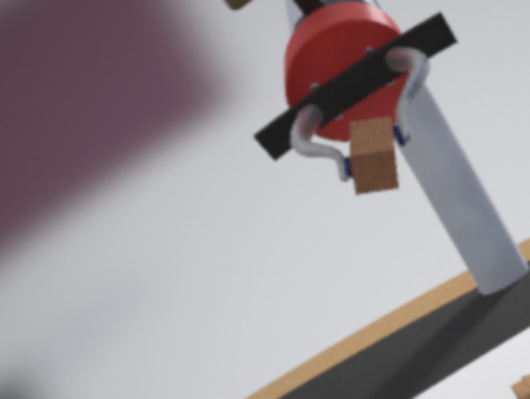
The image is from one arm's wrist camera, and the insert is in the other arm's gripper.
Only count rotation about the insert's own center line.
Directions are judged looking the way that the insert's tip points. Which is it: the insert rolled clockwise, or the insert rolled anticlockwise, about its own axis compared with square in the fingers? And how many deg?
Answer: anticlockwise, 26°

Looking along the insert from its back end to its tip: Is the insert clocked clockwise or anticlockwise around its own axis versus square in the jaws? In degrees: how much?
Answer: anticlockwise, 26°

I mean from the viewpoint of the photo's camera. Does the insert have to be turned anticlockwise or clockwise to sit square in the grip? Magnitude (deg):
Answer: anticlockwise, 26°

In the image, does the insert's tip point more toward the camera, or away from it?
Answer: toward
